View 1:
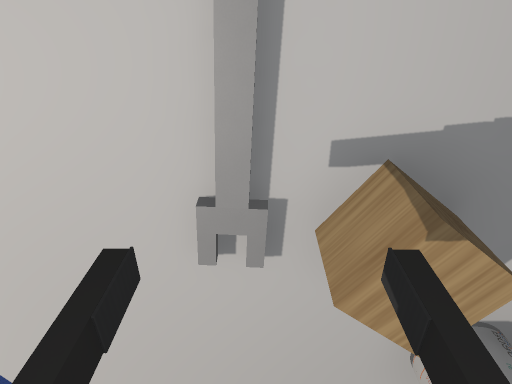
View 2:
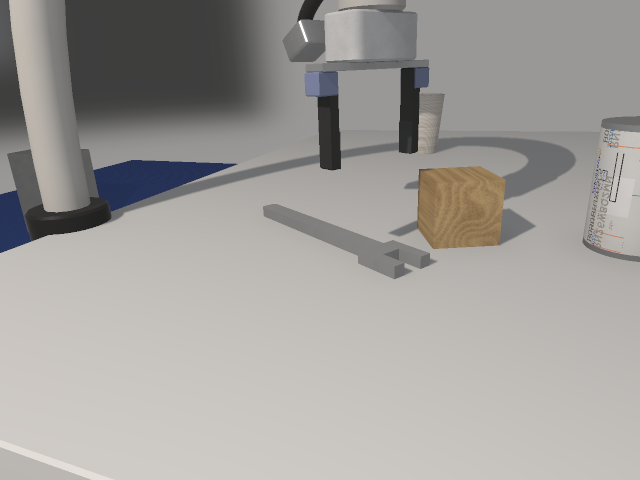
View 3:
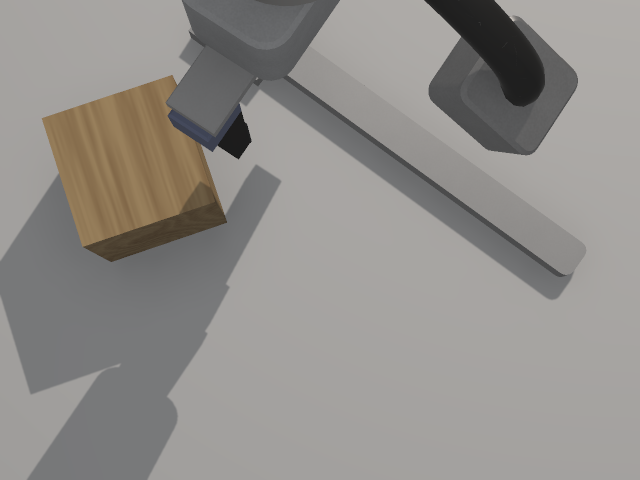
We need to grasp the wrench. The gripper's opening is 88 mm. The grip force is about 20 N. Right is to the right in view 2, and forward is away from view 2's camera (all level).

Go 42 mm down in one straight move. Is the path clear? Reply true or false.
true
